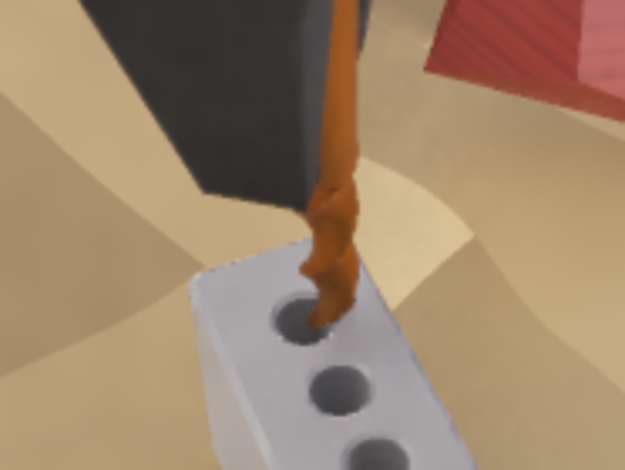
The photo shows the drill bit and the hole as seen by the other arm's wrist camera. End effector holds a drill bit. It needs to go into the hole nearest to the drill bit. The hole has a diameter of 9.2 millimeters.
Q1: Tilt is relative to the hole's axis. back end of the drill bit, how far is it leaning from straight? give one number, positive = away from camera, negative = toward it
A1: -18°
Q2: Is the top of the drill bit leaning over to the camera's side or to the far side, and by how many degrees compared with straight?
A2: To the camera's side, 18 degrees.
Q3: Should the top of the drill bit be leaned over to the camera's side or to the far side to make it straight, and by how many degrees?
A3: To the far side, 18 degrees.
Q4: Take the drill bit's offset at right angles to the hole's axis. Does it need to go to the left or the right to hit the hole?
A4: left
